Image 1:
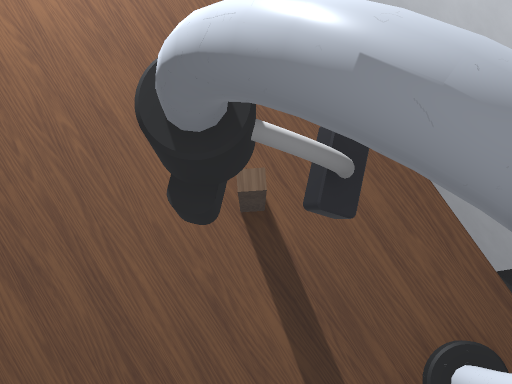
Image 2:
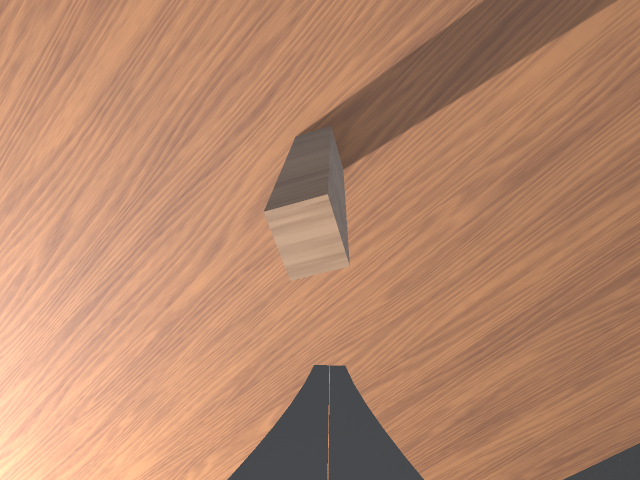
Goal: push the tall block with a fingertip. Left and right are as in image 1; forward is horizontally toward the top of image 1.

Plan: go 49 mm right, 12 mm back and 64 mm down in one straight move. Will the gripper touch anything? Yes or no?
Yes
